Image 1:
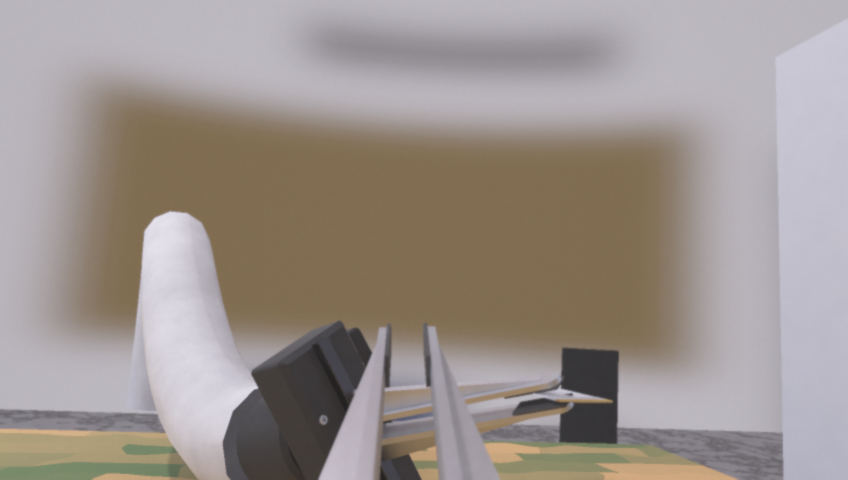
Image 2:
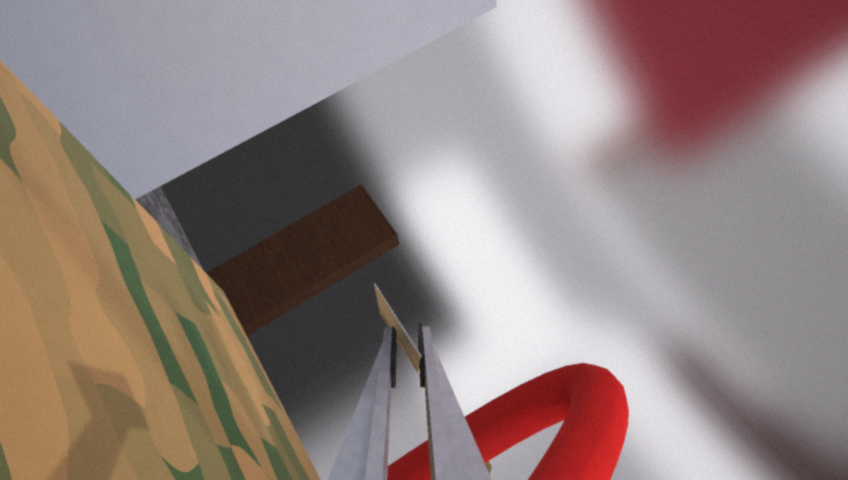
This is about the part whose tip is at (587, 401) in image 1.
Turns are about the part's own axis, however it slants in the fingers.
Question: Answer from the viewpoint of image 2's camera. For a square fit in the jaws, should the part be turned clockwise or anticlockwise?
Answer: Clockwise
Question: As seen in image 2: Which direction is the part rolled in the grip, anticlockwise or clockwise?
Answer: Anticlockwise
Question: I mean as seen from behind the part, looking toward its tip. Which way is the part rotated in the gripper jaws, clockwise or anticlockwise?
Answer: Anticlockwise
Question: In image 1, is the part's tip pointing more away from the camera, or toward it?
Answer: Toward
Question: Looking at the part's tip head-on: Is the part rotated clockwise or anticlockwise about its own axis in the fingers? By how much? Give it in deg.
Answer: Clockwise, 32°
